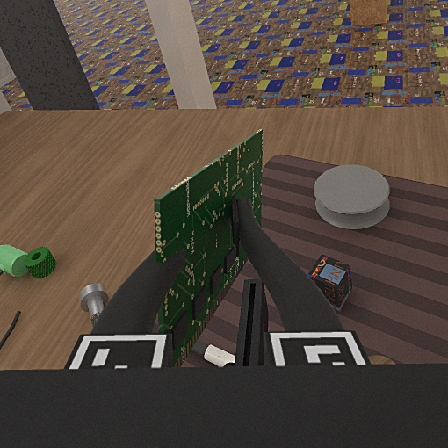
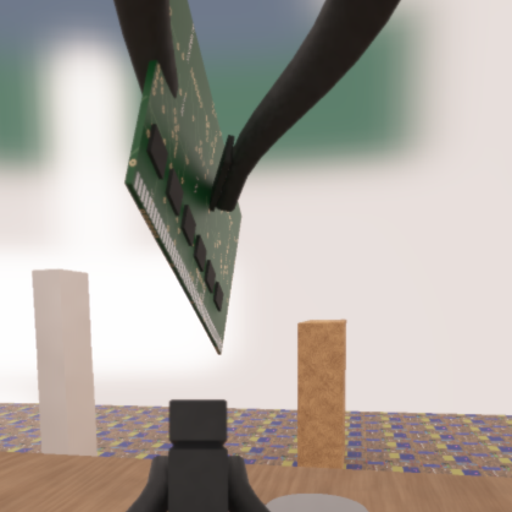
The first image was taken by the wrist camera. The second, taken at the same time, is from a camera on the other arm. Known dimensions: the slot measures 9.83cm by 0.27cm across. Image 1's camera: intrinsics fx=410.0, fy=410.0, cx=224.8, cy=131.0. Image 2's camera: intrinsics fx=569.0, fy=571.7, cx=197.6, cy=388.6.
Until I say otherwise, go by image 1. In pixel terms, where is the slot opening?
[246, 360]
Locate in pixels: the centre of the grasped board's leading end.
[225, 293]
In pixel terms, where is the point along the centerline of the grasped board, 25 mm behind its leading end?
[225, 232]
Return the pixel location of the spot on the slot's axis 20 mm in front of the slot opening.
[239, 320]
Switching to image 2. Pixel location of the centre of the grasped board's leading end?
[187, 295]
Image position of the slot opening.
[198, 425]
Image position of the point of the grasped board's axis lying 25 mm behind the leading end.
[200, 212]
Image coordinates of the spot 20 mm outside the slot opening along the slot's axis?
[198, 350]
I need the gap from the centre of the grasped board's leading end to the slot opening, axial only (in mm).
35 mm
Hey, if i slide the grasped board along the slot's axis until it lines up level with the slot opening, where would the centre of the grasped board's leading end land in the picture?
[186, 424]
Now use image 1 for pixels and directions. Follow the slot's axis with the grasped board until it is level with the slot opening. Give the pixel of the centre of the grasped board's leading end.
[238, 365]
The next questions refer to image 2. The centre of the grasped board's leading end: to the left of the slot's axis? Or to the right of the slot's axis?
Left
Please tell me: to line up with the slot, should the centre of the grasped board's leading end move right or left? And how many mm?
Right, 3 mm
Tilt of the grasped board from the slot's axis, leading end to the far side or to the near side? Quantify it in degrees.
Near side, 6 degrees
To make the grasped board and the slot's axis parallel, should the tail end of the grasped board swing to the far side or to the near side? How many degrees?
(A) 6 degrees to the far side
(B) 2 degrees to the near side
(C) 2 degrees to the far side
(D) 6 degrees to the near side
D
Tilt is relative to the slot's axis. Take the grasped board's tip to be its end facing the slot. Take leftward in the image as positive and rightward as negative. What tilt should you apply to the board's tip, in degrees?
-9°
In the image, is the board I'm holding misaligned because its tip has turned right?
No
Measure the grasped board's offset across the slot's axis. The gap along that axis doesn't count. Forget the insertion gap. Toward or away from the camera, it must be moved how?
Away from the camera
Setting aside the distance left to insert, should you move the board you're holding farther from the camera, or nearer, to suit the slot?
Farther
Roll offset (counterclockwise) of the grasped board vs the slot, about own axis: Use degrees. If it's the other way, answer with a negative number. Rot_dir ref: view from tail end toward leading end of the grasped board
-13
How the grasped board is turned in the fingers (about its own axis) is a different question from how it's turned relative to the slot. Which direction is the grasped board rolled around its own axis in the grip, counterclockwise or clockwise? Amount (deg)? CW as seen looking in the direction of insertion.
Clockwise, 21 degrees
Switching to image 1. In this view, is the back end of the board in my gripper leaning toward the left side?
No
